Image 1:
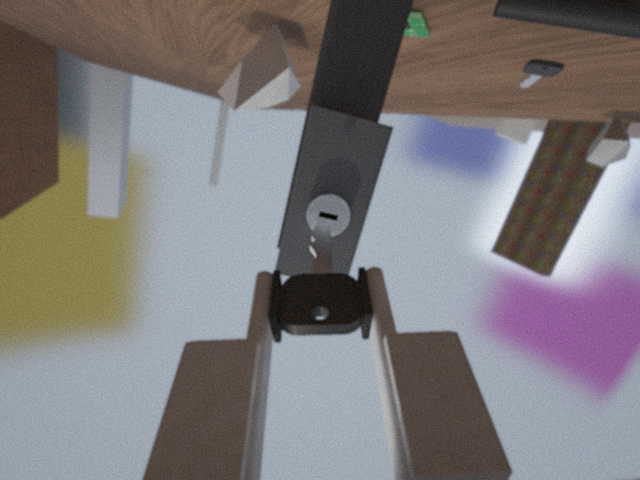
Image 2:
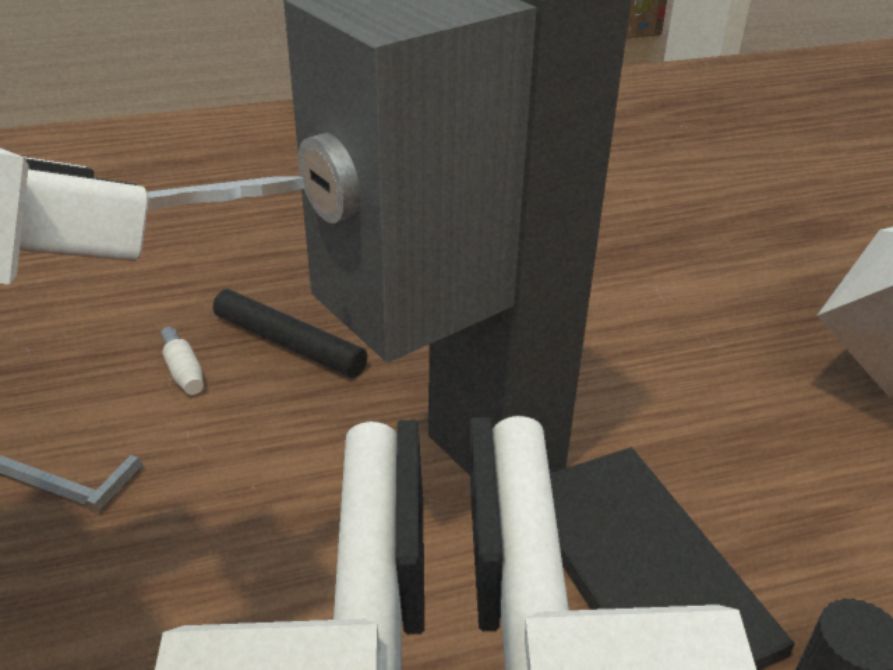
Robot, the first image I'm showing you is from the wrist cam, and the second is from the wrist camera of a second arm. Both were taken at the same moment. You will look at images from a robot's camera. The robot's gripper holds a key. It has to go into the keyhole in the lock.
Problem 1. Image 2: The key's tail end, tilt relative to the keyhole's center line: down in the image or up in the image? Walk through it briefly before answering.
Leading end at (300, 182)
20 mm back along its center line: (202, 194)
If it were straight, that would be at (203, 213)
The difference has a component of 18.1 px up in the image
At about 5.76 px/mm, that's 18.1 / 5.76 = 3.1 mm
Its tail end leans asin(3.1 / 20) = 9° that way, so its leading end points down in the image
Answer: up

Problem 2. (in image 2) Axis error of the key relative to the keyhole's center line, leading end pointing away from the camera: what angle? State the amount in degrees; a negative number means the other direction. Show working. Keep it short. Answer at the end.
If it were straight, the key would be seen about 66° from end-on
It's seen about 60° from end-on
Its tail end leans 66 - 60 = 6° toward the camera, so its leading end points away from the camera
Answer: 6

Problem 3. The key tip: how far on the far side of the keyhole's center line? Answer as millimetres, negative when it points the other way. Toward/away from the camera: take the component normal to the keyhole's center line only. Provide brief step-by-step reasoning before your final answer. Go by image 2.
Image 2: leading end at (300, 182), keyhole at (320, 181)
Image 1: leading end at (320, 225), keyhole at (328, 216)
Let g be the gap along the axis, d the offset away from image 2's camera, and s the offset downward in image 2
s ≈ -0.9 mm
In image 2 it looks 3.5 mm out along the axis: 0.91 g + 0.42 d = 3.5
In image 1 it looks -3.9 mm across the axis (right is positive): 1.0 d + 0.02 s = -3.9
Solving: g = 5.6 mm, d = -3.9 mm
Answer: -3.9

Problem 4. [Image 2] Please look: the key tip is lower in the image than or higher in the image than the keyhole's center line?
higher

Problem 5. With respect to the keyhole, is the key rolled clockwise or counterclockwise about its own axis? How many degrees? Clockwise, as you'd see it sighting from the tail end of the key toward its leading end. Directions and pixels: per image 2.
counterclockwise, 16°
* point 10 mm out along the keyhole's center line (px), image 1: (330, 222)
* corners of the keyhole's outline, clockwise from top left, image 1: (319, 211), (338, 215), (336, 221), (318, 216)
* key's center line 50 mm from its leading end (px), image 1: (320, 318)
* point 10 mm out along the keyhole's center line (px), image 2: (275, 195)
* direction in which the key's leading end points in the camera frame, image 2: [0.77, -0.21, 0.60]
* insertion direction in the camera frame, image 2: [0.80, -0.36, 0.48]
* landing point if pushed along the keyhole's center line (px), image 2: (326, 174)
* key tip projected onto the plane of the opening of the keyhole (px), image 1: (319, 221)

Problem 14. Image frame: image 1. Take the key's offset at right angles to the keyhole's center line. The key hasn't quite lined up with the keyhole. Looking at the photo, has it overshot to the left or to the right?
It has overshot to the left.

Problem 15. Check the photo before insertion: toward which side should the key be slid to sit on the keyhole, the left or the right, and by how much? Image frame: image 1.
The right, 3.5 mm
